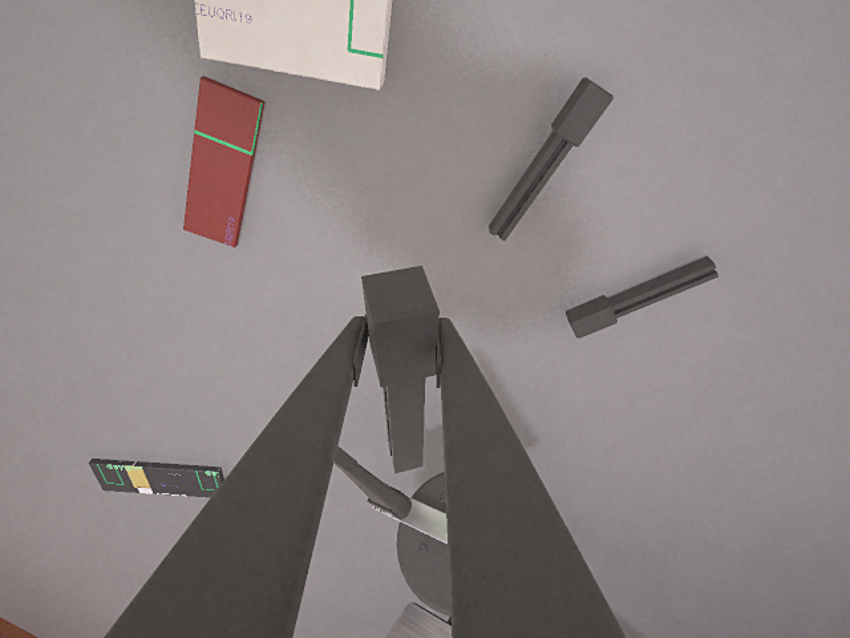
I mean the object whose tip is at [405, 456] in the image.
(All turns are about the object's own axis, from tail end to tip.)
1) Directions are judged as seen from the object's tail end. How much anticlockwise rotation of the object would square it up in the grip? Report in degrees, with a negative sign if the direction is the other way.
-16
